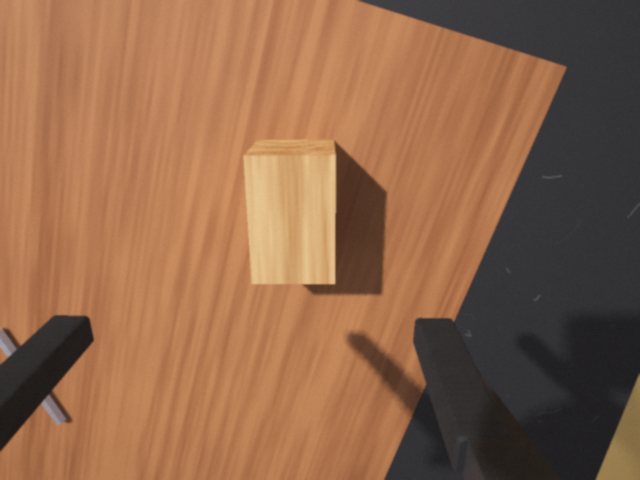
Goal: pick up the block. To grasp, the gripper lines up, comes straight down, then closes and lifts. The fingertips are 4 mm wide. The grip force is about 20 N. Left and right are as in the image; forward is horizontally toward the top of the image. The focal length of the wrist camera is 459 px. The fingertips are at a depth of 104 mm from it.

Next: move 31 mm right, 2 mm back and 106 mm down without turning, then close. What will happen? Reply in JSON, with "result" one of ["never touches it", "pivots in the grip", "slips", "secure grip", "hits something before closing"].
{"result": "hits something before closing"}

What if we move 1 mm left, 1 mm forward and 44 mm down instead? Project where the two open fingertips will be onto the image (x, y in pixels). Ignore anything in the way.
[156, 251] and [386, 252]

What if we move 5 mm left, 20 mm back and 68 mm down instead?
[171, 278] and [363, 279]

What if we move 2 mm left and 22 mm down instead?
[122, 284] and [389, 286]

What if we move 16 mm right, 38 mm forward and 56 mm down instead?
[208, 128] and [441, 128]

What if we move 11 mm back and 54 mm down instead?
[172, 272] and [383, 273]

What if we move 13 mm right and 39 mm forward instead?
[124, 158] and [494, 159]

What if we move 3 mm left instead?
[80, 328] and [400, 330]
